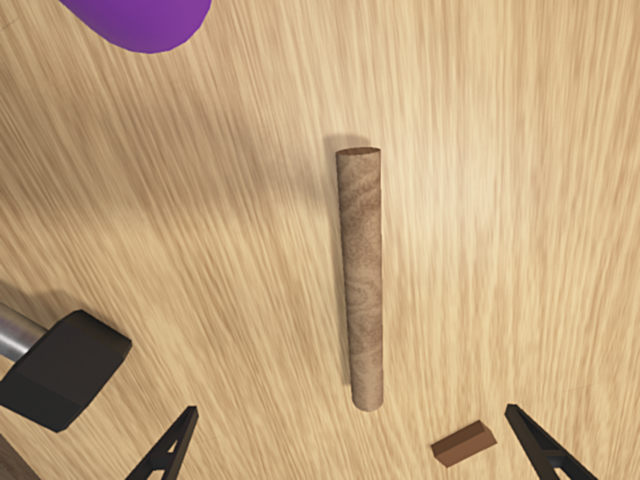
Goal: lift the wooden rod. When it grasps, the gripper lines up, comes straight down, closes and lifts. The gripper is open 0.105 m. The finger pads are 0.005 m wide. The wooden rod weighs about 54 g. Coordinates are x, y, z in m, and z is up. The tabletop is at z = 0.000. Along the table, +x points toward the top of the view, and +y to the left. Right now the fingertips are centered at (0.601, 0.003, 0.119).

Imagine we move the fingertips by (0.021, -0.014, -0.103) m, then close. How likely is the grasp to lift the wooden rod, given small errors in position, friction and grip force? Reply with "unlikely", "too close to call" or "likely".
too close to call

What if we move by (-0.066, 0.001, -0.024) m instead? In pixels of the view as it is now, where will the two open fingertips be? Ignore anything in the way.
(233, 463) and (448, 462)
